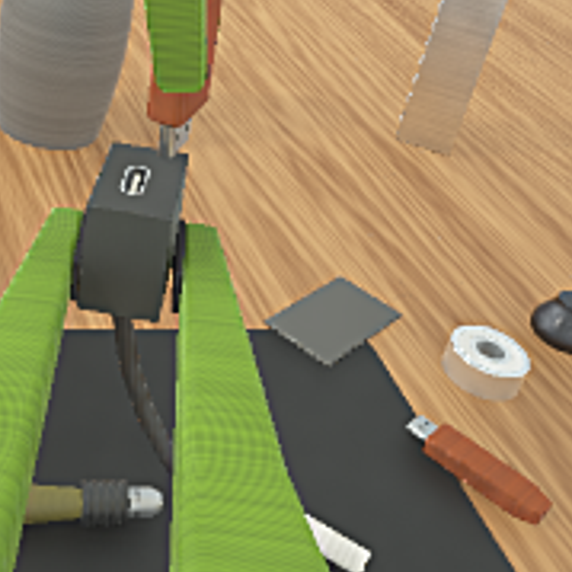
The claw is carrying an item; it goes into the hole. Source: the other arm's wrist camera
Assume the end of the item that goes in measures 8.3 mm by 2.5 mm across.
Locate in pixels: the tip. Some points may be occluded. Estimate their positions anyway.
(173, 147)
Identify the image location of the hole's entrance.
(135, 180)
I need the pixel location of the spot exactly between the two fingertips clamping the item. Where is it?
(190, 61)
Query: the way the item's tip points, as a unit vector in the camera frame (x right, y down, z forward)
[-0.08, 0.85, 0.51]
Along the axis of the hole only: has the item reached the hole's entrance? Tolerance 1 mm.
Yes
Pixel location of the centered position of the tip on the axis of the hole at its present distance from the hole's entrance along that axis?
(135, 175)
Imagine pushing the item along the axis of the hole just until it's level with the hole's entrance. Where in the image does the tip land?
(172, 152)
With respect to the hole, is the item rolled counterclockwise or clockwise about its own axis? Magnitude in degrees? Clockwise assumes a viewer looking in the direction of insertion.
Hard to tell from this view: somewhere between 27.0° clockwise and 1.0° counterclockwise. A closer look or another angle would help.
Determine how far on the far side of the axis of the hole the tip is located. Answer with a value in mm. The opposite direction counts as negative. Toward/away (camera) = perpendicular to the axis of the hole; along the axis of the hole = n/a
11
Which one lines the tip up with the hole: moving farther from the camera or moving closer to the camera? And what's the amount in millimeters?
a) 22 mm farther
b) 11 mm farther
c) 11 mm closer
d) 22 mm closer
c
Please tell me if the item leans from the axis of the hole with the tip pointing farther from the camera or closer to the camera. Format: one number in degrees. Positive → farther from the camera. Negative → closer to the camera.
4.5
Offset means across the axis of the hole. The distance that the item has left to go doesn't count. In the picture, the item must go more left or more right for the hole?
More left
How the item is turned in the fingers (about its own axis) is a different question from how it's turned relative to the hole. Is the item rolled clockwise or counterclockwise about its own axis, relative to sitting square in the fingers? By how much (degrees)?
Can't tell exactly from this view: probably between 31.0° clockwise and 2.0° clockwise. A closer look or another angle would help.
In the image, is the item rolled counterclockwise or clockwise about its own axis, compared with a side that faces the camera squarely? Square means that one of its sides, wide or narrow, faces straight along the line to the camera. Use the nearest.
Clockwise
